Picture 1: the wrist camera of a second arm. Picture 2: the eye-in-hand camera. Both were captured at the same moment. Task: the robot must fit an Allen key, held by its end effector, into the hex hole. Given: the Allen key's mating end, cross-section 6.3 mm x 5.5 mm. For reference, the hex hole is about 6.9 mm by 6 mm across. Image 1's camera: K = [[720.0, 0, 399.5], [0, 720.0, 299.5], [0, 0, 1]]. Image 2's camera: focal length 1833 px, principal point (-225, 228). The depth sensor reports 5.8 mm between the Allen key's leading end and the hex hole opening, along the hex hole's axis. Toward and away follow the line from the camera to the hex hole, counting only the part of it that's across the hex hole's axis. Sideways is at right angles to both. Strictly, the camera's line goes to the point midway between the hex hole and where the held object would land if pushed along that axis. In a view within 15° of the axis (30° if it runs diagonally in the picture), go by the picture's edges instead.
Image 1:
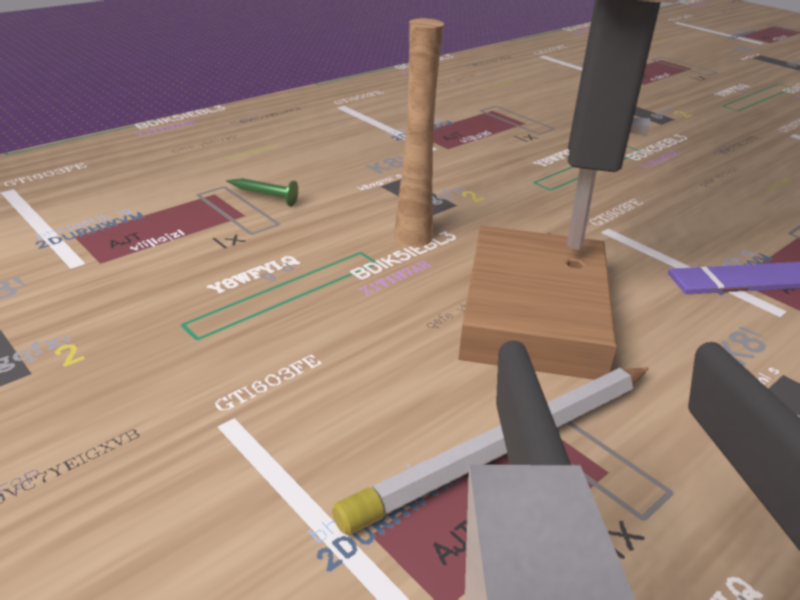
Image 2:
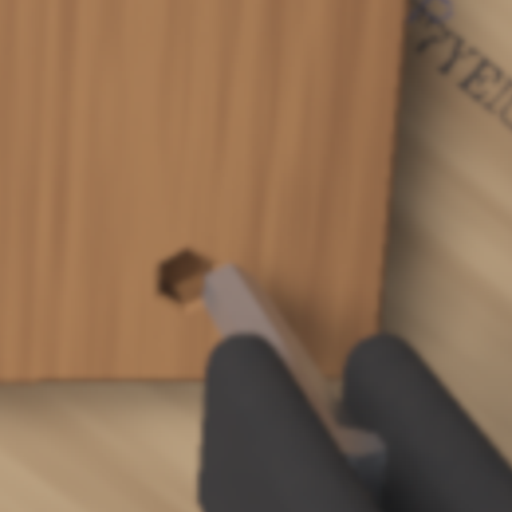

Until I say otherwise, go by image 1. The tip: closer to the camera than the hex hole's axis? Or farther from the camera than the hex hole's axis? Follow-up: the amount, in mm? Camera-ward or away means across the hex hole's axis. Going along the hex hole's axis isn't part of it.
farther, 3.1 mm

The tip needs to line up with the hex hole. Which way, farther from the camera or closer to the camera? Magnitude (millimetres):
closer, 3.1 mm

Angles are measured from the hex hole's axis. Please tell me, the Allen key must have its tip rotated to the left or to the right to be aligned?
To the left.

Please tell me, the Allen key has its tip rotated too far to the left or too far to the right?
Too far to the right.

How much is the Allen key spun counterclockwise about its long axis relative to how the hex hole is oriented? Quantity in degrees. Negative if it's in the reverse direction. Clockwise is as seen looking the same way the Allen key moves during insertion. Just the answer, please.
-1
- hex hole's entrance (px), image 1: (575, 263)
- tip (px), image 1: (574, 246)
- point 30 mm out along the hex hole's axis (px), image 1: (589, 195)
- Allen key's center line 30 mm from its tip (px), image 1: (586, 177)
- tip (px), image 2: (227, 288)
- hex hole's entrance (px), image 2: (187, 280)
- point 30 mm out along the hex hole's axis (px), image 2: (245, 381)
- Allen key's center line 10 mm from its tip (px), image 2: (246, 317)
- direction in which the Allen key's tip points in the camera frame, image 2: [0.04, -0.28, 0.96]
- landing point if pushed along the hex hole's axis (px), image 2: (217, 271)
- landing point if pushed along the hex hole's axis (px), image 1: (572, 258)

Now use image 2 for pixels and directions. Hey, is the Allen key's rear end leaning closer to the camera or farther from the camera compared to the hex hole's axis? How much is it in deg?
closer, 2°

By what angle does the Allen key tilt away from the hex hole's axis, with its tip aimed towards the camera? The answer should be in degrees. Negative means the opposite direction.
-2
